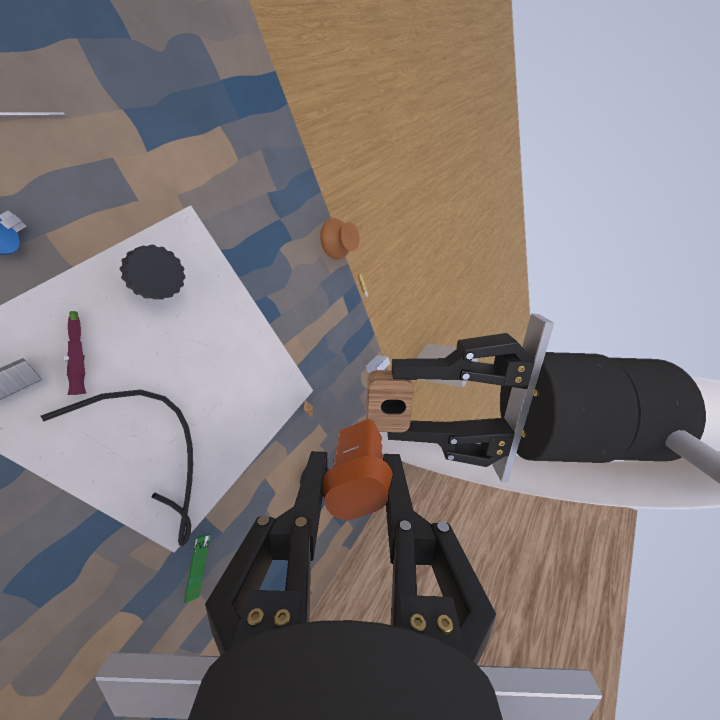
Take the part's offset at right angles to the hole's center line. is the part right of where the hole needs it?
no
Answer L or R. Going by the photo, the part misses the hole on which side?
L
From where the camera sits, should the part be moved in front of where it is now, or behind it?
in front
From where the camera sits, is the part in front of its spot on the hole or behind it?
behind
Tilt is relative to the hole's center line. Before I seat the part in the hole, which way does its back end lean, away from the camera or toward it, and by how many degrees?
Toward the camera, by 5.5 degrees.
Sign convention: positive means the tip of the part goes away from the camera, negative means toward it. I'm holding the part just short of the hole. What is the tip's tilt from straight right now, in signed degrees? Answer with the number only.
5.5
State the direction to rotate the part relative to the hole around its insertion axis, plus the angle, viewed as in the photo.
clockwise, 27.7°
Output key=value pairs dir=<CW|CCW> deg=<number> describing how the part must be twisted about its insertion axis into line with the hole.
dir=CW deg=27.7
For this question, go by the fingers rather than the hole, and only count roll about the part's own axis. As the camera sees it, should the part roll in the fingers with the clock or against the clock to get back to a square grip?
with the clock
